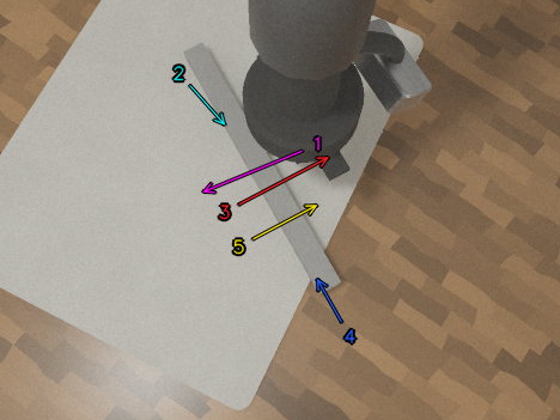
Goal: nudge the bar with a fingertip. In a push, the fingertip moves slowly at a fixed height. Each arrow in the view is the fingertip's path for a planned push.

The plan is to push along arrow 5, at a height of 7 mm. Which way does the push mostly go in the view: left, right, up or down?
right

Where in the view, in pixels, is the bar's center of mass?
(258, 163)

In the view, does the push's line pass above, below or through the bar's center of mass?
Below it

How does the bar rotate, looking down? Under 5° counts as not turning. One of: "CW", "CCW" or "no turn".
CCW
